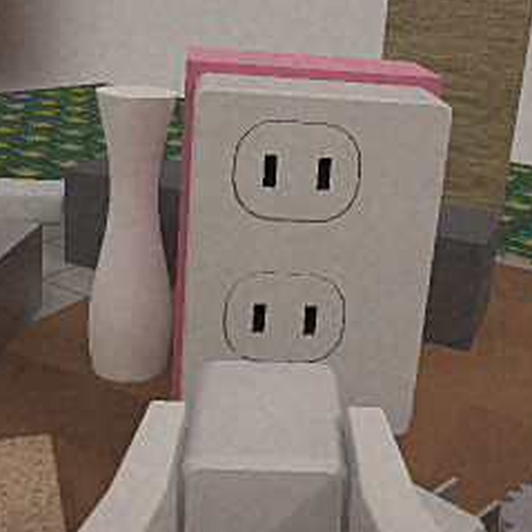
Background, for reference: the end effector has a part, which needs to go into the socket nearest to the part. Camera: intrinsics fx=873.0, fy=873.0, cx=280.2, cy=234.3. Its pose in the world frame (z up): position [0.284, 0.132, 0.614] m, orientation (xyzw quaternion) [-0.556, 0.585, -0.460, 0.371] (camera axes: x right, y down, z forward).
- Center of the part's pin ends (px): [267, 364]
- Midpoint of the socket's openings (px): [284, 319]
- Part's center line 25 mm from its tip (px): [266, 417]
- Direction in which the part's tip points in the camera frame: [0.00, -0.27, 0.96]
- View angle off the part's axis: 24 deg
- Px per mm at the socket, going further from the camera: 3.7
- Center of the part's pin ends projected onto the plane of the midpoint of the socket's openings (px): [261, 316]
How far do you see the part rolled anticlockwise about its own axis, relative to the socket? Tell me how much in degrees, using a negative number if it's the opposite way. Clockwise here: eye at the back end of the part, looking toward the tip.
+2
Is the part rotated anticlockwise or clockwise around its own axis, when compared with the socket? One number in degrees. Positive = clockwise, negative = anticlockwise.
-2
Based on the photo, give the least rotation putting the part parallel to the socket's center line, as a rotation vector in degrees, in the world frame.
[0, -2, 4]
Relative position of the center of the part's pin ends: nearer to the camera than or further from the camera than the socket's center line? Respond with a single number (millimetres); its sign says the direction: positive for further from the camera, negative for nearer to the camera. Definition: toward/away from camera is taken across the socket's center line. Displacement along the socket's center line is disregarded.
-1.9
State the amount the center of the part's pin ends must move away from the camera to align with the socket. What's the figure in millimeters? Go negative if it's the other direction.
+1.9
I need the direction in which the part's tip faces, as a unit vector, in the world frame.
[0.99, -0.11, -0.04]
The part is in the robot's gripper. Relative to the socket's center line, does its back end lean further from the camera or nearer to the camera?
Nearer
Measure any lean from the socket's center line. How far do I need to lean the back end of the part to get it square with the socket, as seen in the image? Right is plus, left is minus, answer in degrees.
4°
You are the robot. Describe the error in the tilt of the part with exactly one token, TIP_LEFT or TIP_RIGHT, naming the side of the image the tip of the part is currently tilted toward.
TIP_RIGHT
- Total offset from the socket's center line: 5.8 mm
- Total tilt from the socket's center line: 5 deg
